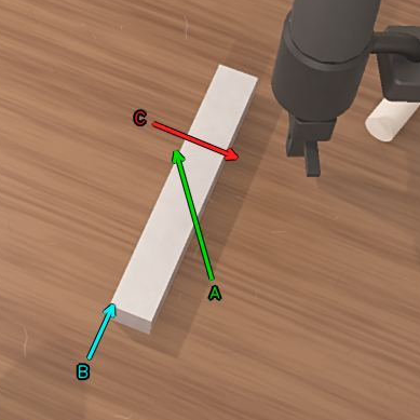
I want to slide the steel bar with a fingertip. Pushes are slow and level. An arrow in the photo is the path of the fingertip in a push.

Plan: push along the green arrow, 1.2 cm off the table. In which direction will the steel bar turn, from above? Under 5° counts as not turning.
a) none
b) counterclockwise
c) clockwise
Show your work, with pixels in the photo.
The push goes from [211, 278] to [176, 152].
In the photo, it goes mostly up.
The center of mass is at [186, 194].
The push's line passes through the center of mass.
Pushing up, through the center of mass, slides it with almost no turn.
Answer: a
